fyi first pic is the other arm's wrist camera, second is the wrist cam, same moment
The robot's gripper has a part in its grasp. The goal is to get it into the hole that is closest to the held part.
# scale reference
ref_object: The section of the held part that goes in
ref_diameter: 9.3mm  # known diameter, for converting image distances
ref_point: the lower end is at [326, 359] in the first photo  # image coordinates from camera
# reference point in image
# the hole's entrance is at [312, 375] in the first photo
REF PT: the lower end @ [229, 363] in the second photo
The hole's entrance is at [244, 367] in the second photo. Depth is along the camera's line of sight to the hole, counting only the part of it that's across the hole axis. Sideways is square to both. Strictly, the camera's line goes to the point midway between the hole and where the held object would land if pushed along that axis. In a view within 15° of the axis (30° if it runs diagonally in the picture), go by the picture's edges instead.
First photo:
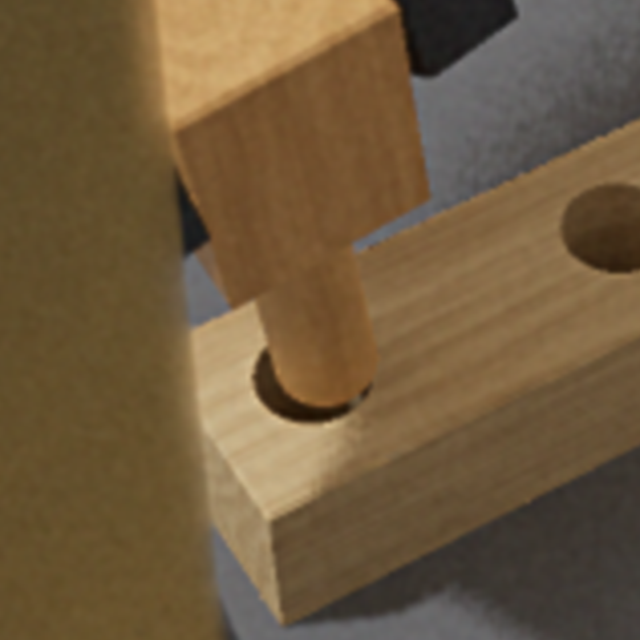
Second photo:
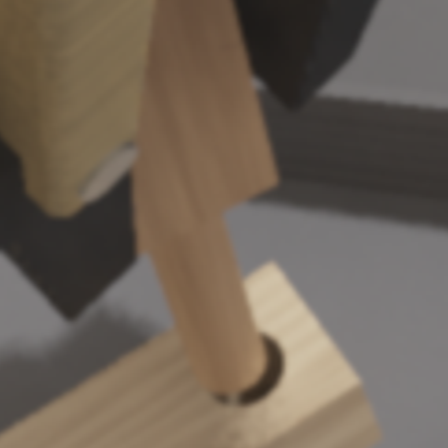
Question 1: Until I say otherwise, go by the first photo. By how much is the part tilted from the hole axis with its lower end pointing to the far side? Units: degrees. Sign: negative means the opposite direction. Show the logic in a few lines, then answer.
If it were straight, the part would be seen about 36° from end-on
It's seen about 27° from end-on
Its upper end leans 36 - 27 = 9° to the near side, so its lower end points to the far side
So: 9

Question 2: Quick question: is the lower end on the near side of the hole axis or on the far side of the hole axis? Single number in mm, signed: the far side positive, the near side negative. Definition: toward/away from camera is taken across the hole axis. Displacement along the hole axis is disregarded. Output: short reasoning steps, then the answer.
The first photo: lower end at [326, 359], hole at [312, 375]
The second photo: lower end at [229, 363], hole at [244, 367]
Let g be the gap along the axis, d the offset away from the first photo's camera, and s the offset to the right in the first photo
s ≈ 1.4 mm
In the first photo it looks 1.3 mm out along the axis: 0.59 g + 0.81 d = 1.3
In the second photo it looks 1.4 mm out along the axis: 0.51 g - 0.8 d + 0.32 s = 1.4
Solving: g = 2.0 mm, d = 0.1 mm
So: 0.1

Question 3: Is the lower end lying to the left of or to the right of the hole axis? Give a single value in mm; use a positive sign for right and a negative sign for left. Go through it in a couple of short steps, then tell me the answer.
Lower end at [326, 359], hole at [312, 375]
Gap along the axis ≈ 2.1 mm
Pushed straight in, it lands at [327, 373]
Its miss has a component of 15.2 px right
Scale that way ≈ 11.08 px/mm
Offset = 15.2 / 11.08 = 1.4 mm
So: 1.4

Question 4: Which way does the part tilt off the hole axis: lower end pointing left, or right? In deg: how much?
Right, 4 degrees
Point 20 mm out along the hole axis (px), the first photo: [298, 238]
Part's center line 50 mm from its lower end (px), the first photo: [245, 62]
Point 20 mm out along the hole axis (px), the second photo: [198, 290]
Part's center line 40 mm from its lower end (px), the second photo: [150, 131]
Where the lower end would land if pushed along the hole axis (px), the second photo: [233, 370]

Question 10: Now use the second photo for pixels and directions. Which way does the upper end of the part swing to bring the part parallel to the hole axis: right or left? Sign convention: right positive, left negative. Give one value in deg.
-8
